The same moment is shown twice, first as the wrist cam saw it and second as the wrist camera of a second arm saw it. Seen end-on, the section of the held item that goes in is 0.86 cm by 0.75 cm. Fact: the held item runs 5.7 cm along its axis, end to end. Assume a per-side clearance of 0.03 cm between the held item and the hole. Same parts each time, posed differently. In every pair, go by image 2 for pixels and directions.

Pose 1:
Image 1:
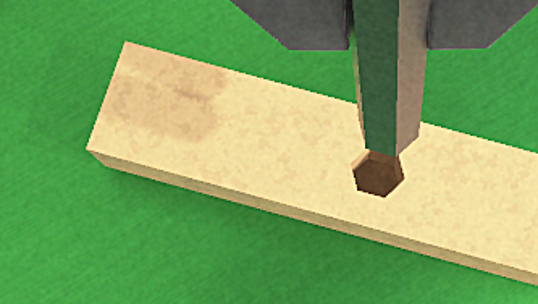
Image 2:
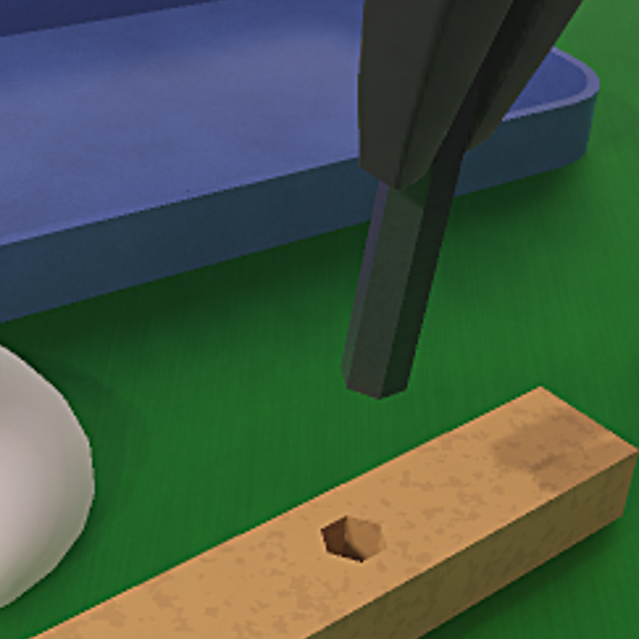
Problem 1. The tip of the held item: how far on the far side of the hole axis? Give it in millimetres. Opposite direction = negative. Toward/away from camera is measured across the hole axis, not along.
0
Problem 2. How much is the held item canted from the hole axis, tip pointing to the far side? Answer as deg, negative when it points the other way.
-1
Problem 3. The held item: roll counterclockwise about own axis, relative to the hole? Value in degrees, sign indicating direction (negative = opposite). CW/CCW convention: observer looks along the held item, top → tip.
-2
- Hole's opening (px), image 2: (354, 538)
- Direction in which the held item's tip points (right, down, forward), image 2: [-0.18, 0.80, 0.57]

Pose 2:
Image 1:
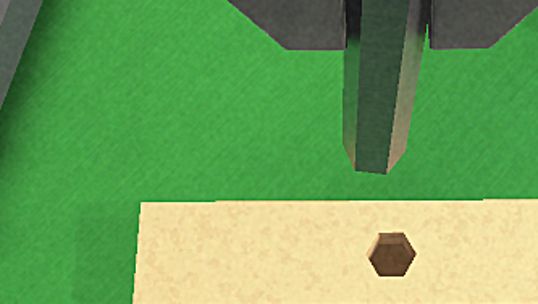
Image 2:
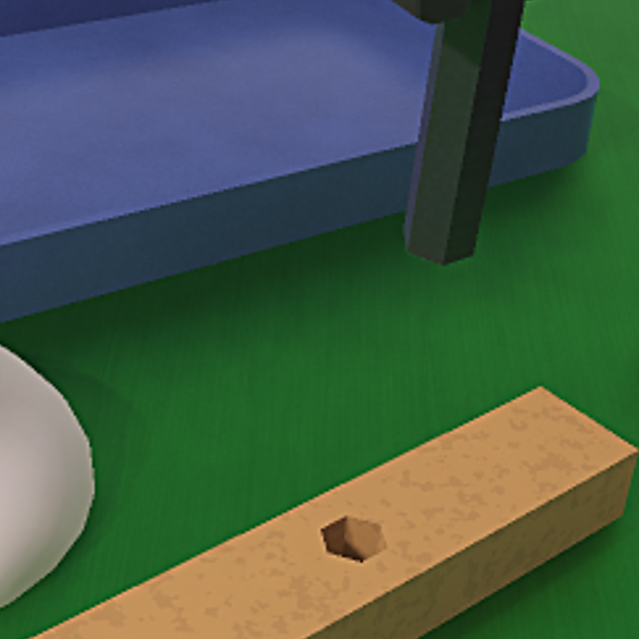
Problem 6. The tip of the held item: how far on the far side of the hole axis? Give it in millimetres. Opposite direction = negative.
-2
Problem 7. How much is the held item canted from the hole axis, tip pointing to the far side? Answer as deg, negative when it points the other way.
+6
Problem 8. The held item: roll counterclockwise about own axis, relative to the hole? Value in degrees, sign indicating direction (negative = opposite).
-7
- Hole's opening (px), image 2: (354, 538)
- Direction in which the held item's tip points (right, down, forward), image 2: [-0.12, 0.73, 0.68]

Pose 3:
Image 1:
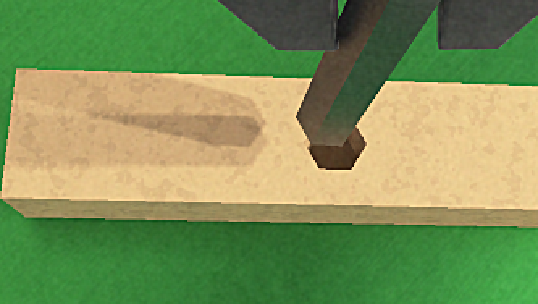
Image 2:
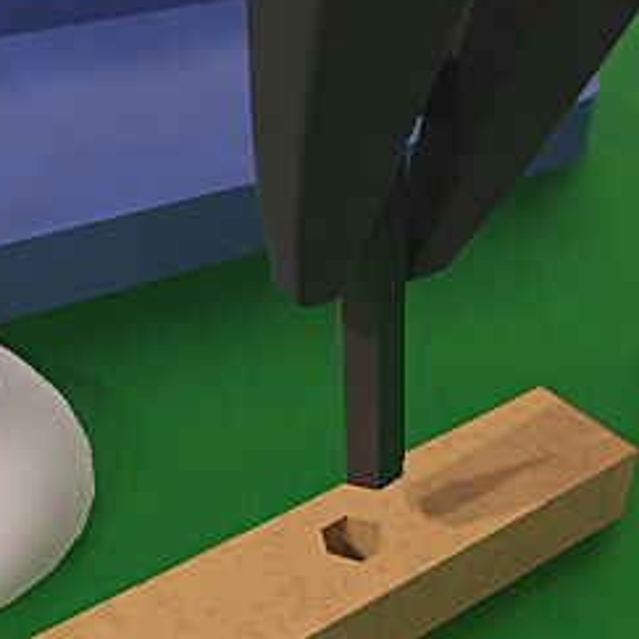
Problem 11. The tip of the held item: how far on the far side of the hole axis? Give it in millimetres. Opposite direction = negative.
+1
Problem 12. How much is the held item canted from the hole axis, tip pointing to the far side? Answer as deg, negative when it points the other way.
+4
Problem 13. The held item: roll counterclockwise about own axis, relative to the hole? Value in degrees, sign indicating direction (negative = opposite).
0
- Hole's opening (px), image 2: (354, 538)
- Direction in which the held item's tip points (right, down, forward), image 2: [0.01, 0.76, 0.65]

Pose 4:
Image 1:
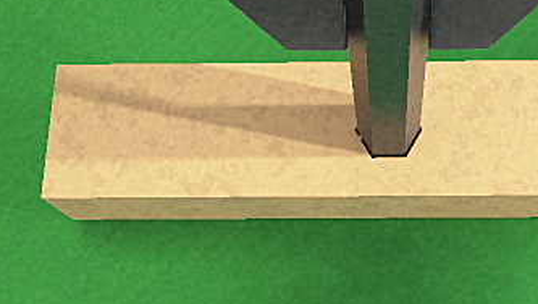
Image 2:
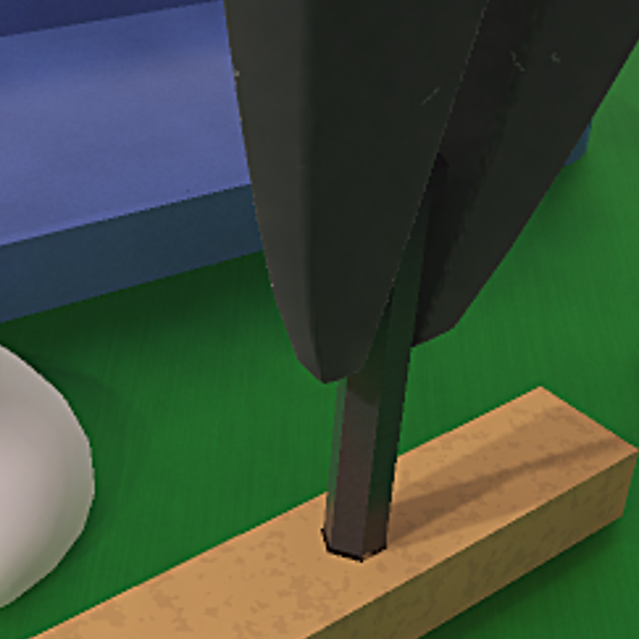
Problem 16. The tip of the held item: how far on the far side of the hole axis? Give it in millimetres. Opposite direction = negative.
0
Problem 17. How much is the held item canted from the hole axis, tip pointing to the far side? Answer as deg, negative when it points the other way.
0
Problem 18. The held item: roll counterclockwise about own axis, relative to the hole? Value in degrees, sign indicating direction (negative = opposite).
0
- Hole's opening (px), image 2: (354, 538)
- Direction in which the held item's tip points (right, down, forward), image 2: [-0.09, 0.80, 0.60]

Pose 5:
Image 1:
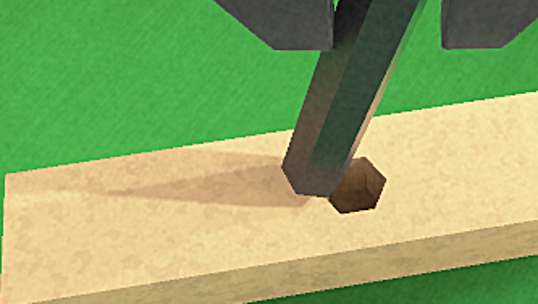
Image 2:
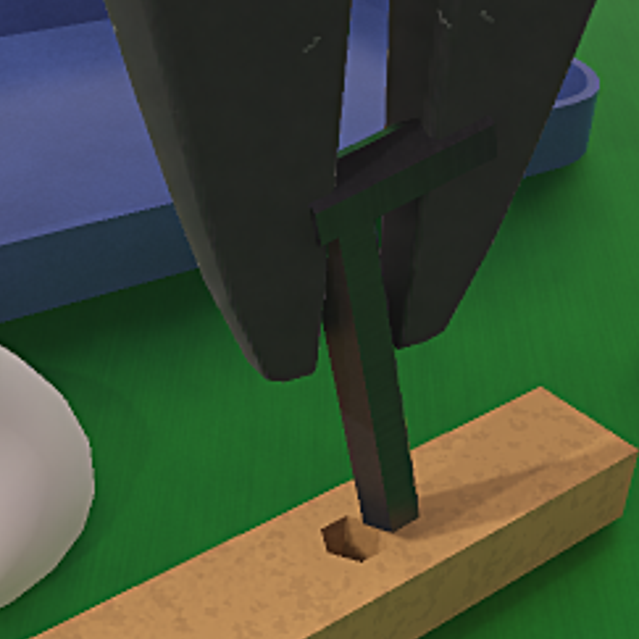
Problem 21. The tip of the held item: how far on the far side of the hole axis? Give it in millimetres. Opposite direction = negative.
+3
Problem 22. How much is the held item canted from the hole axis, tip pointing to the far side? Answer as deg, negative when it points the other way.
+12
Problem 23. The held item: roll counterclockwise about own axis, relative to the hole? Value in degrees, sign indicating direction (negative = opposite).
-10
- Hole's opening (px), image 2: (354, 538)
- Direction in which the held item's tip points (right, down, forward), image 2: [0.12, 0.67, 0.73]

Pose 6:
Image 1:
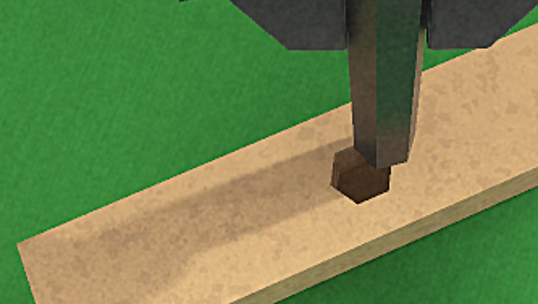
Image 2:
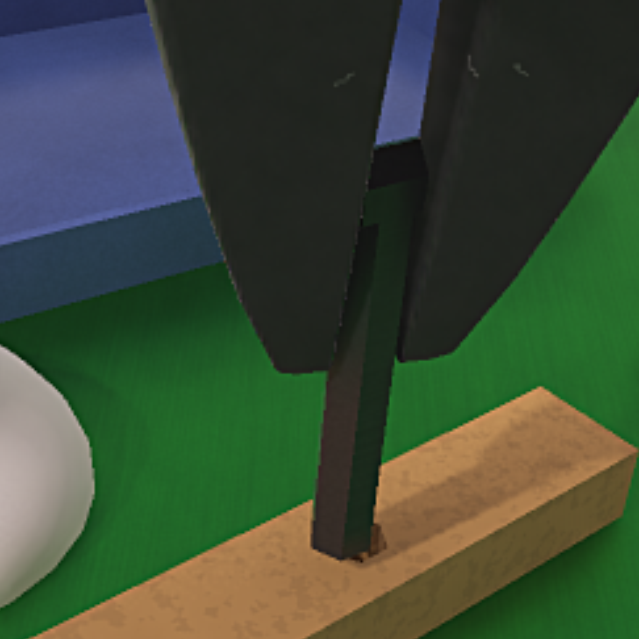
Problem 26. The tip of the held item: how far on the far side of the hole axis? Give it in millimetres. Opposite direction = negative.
-4
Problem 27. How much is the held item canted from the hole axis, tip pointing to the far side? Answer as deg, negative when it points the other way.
+3
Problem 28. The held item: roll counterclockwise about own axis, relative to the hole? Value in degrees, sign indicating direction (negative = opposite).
-9
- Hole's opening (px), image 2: (354, 538)
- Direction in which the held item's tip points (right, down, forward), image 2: [-0.09, 0.76, 0.64]
